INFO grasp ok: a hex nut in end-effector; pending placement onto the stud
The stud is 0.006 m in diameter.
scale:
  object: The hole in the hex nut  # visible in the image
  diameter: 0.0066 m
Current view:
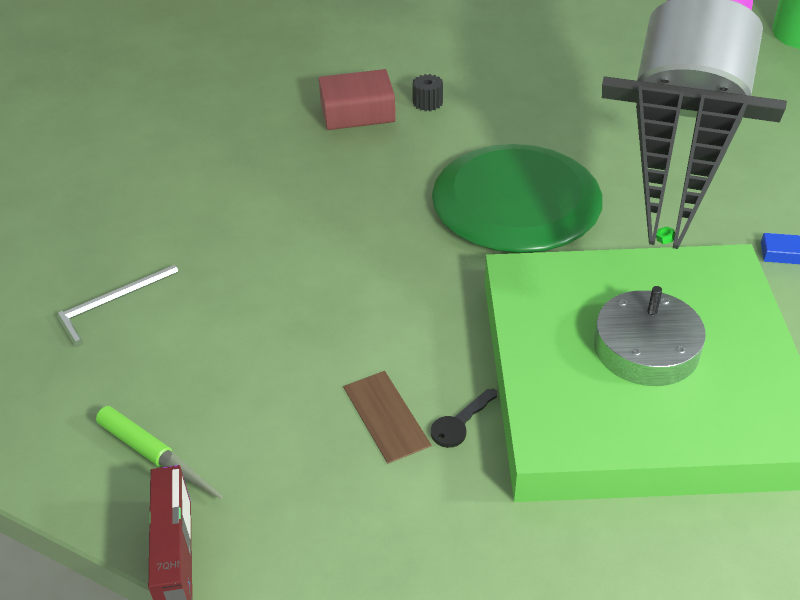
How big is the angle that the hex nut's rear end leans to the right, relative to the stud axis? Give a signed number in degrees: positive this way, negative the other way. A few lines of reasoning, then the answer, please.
Leading end at (666, 238)
10 mm back along its center line: (663, 225)
If it were straight, that would be at (669, 225)
The difference has a component of 5.1 px to the left
At about 1.76 px/mm, that's 5.1 / 1.76 = 2.9 mm
Its rear end leans asin(2.9 / 10) = 17° that way, so its leading end points to the right
Final answer: -17
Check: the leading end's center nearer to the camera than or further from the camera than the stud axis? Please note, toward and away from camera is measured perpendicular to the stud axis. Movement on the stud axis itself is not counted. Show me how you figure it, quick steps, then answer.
Leading end at (666, 238), stud at (657, 288)
Gap along the axis ≈ 21.8 mm
Pushed straight on, it lands at (660, 266)
Its miss has a component of 23.1 px further from the camera
Scale that way ≈ 1.12 px/mm
Offset = 23.1 / 1.12 = 20.6 mm
Final answer: further
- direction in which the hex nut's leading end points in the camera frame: [0.30, 0.75, 0.60]
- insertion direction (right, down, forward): [0.02, 0.71, 0.70]
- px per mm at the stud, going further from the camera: 1.1
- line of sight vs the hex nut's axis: 53 degrees
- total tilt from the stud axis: 17 degrees
